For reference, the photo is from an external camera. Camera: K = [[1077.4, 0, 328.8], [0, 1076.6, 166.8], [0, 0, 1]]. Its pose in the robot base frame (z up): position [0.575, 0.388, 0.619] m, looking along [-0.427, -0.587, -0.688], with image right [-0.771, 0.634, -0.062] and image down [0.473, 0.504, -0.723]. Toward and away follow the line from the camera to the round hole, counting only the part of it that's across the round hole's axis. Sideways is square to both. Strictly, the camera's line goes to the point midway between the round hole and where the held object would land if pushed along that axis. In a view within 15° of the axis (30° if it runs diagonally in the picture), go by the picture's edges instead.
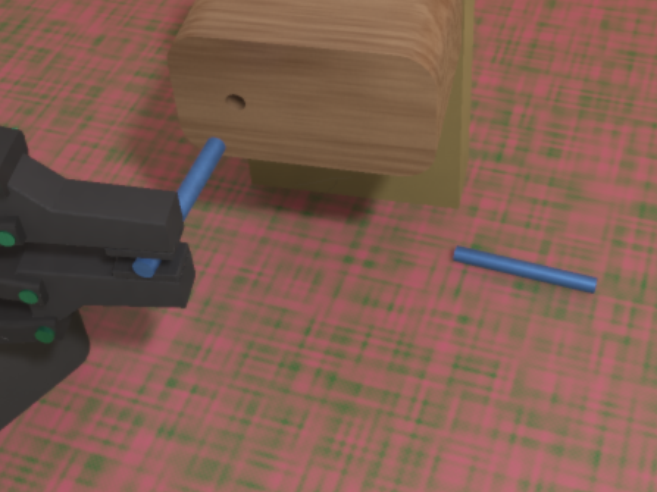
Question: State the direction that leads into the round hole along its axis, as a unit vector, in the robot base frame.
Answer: [-0.79, -0.61, 0.00]
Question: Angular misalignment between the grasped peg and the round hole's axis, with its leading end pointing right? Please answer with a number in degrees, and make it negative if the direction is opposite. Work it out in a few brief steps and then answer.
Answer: Leading end at (216, 145)
30 mm back along its center line: (167, 227)
If it were straight, that would be at (177, 231)
The difference has a component of 10.3 px left
At about 4.33 px/mm, that's 10.3 / 4.33 = 2.4 mm
Its tail end leans asin(2.4 / 30) = 5° that way, so its leading end points right
Answer: +5
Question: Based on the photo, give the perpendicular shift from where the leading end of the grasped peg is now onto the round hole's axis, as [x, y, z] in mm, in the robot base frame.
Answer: [-0.2, 0.2, 0.7]
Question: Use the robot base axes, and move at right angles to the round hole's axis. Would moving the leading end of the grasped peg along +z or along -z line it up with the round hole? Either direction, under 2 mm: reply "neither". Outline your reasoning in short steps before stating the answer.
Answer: Move right ≈ 0.0 mm, along [-0.55, 0.72, -0.42]
Move farther from the camera ≈ -0.7 mm, along [0.26, -0.34, -0.91]
z: 0.0 × -0.42 + -0.7 × -0.91 = 0.6 mm
Answer: neither
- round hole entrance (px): (235, 102)
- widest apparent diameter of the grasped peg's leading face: 20 px
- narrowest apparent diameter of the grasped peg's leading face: 14 px
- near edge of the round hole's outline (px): (238, 95)
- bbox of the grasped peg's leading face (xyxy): [206, 137, 225, 152]
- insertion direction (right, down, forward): [0.23, -0.68, 0.70]
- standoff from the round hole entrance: 16.1 mm
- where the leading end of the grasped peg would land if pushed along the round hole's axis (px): (234, 104)
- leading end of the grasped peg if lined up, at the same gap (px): (216, 143)
